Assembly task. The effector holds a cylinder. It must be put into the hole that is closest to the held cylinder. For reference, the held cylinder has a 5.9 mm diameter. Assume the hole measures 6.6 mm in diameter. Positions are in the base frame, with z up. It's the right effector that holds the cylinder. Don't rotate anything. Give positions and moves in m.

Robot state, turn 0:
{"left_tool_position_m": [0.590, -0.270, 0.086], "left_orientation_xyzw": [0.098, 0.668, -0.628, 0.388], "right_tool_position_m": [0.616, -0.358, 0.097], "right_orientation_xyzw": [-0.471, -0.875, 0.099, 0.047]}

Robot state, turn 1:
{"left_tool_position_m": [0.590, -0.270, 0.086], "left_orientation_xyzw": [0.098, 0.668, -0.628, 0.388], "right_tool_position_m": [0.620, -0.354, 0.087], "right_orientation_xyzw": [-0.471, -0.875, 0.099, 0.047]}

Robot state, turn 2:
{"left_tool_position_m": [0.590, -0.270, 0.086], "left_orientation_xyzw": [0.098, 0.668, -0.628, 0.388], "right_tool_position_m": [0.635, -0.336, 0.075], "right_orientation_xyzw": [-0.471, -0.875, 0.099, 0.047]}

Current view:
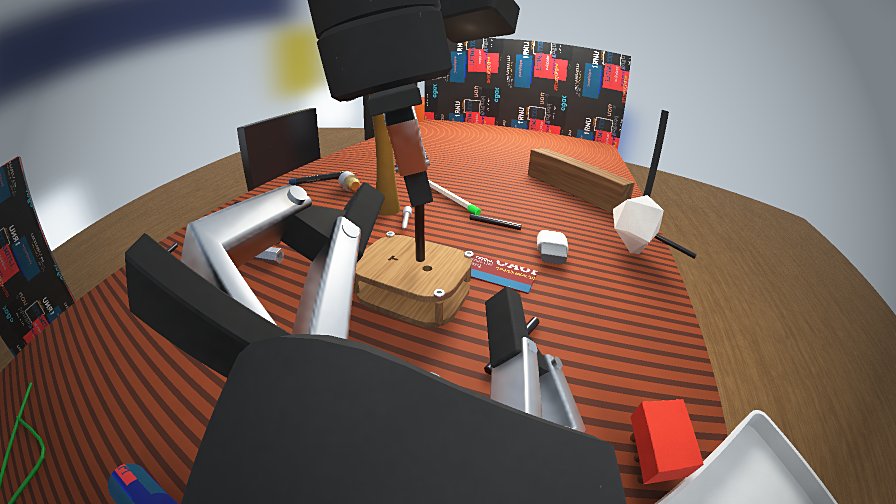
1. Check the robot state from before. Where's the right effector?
[0.635, -0.336, 0.075]
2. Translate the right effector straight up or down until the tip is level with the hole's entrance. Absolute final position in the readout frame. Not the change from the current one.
[0.635, -0.336, 0.069]
